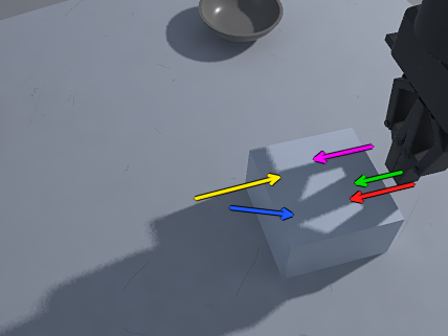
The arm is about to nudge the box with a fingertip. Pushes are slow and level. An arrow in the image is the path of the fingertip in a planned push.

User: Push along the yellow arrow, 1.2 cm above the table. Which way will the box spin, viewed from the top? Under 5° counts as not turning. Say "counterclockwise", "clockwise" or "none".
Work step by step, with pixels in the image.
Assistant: The push goes from (196, 198) to (278, 177).
In the image, it goes mostly right.
The center of mass is at (318, 200). Projected to the push's height, it's at (316, 208).
The push's line passes above the center of mass.
Pushing right, above the center of mass, turns it clockwise.
Answer: clockwise
